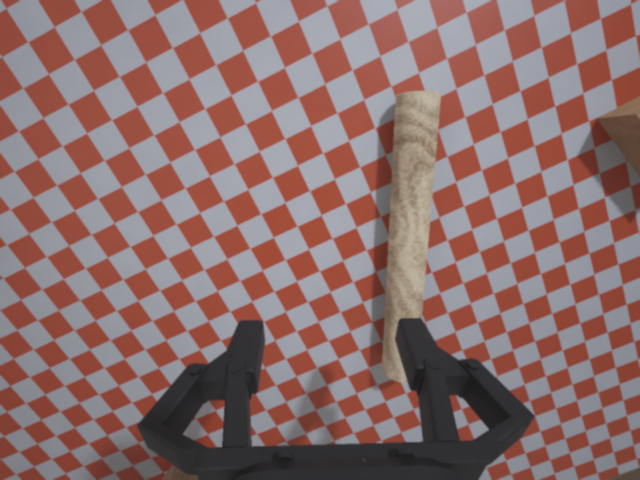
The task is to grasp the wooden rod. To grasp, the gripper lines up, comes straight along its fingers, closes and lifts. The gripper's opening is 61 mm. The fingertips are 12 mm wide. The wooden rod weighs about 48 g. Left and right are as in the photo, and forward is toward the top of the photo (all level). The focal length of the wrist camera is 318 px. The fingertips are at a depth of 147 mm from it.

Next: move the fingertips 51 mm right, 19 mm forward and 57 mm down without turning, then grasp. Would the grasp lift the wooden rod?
Yes
